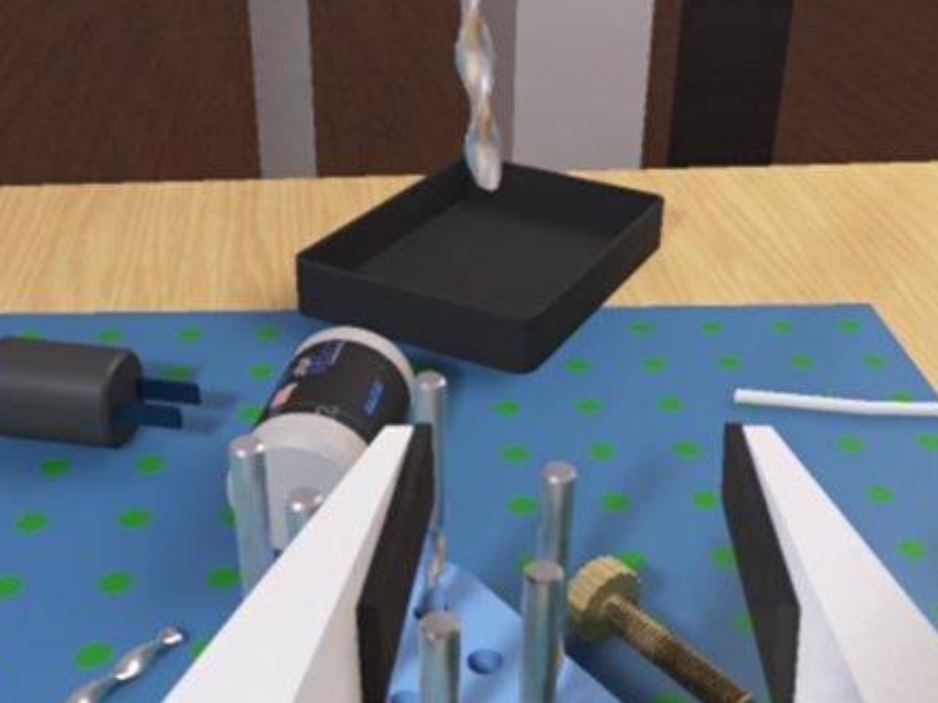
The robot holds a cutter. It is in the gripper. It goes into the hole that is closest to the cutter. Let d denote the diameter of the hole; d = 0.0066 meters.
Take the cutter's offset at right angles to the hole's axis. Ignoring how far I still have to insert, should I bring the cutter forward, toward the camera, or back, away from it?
I should bring it forward.
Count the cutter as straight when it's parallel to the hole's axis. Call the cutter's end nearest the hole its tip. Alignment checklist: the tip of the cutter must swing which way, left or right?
left
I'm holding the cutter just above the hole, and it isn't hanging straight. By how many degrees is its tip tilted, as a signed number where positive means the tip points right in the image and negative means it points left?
6°
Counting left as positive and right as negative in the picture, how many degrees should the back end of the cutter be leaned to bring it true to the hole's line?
-6°
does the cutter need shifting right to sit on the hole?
yes
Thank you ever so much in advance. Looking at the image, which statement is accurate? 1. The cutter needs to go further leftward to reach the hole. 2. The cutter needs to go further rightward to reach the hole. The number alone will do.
2
